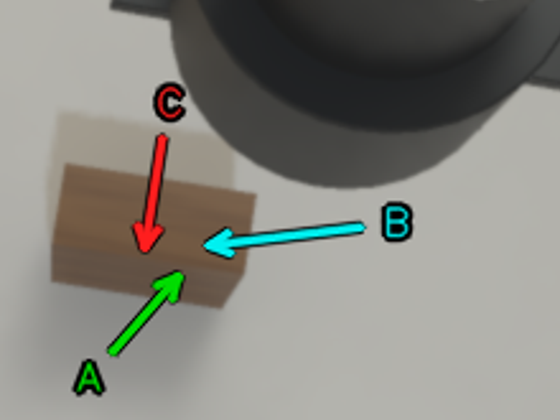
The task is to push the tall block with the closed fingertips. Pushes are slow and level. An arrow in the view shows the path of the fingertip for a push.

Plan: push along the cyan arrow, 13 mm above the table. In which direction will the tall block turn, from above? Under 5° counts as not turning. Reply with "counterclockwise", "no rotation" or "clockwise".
no rotation
